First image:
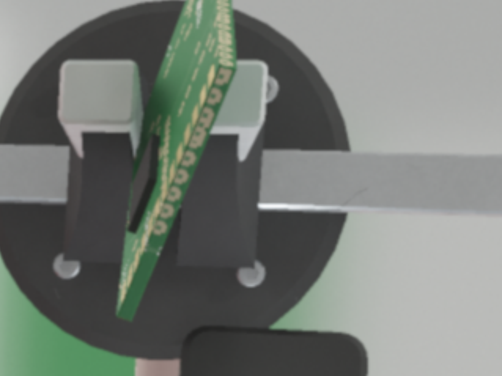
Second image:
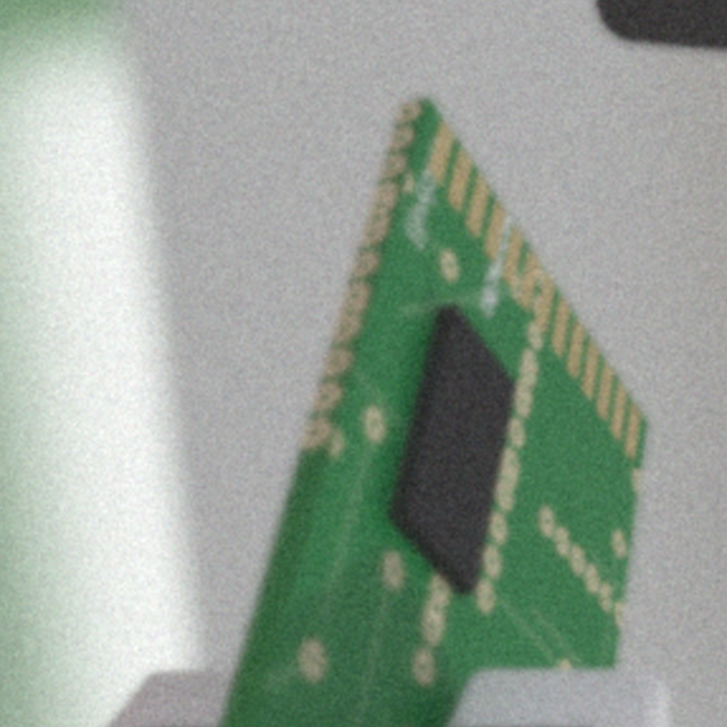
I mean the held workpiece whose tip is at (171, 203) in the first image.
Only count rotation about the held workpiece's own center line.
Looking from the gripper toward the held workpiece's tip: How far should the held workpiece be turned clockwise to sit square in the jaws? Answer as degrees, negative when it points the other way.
+17
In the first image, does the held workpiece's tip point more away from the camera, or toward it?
Toward
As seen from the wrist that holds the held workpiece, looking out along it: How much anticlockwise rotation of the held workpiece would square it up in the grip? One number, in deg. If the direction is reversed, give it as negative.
-17
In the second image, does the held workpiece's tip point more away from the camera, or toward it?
Away
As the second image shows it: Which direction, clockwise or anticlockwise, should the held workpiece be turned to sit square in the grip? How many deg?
Clockwise, 17°
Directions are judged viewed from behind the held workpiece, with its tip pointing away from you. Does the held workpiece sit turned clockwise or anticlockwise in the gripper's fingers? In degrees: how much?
Anticlockwise, 17°
